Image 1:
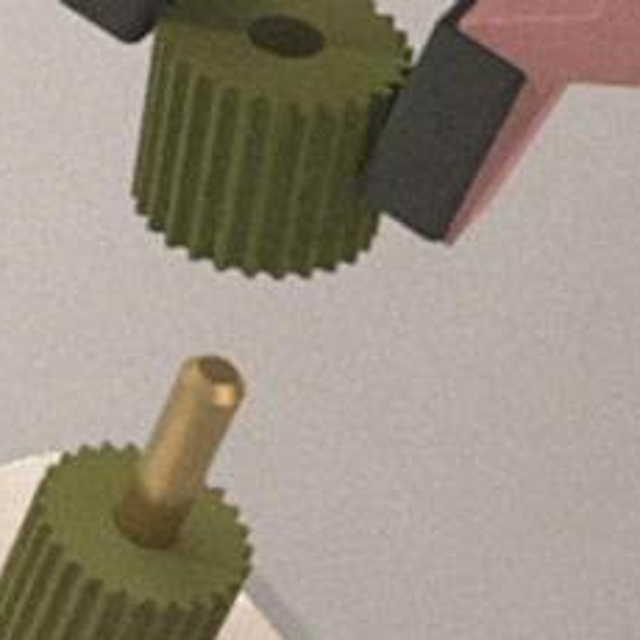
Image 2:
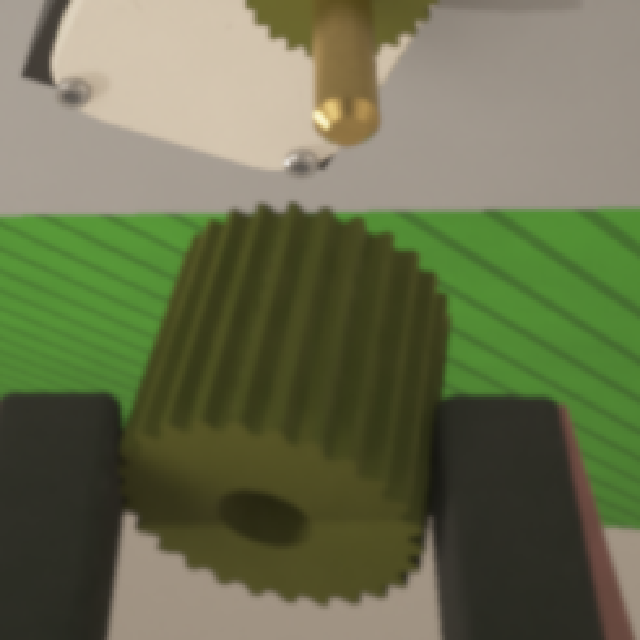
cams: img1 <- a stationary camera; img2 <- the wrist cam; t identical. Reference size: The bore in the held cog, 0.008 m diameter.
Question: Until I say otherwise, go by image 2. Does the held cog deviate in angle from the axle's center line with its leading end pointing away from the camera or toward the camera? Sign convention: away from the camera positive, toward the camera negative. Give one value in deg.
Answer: -0.8
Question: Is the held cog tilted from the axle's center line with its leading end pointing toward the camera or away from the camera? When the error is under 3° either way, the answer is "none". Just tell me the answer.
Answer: none
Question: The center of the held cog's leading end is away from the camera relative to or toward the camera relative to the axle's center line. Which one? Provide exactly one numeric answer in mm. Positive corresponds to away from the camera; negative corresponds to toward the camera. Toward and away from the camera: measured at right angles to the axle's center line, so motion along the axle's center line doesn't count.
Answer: -1
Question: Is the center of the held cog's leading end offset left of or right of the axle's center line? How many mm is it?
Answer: Left, 4 mm
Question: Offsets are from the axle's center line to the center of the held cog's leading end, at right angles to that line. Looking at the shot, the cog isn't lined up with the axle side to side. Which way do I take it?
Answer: Right
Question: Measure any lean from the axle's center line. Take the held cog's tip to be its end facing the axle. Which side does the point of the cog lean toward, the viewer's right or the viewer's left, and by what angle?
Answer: The viewer's right, 12.1°
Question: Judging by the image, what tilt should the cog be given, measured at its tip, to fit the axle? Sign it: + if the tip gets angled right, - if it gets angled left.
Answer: -12.1°
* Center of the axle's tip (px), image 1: [218, 370]
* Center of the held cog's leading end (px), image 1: [255, 207]
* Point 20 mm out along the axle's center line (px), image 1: [283, 230]
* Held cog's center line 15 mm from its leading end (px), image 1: [278, 80]
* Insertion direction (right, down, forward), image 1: [-0.35, 0.61, 0.71]
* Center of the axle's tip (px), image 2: [347, 131]
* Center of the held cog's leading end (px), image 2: [314, 295]
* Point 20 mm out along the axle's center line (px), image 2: [354, 294]
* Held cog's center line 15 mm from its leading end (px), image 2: [278, 456]
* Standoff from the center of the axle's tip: 20 mm
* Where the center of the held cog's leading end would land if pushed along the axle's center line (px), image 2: [313, 129]
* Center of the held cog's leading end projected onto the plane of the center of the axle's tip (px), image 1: [190, 349]
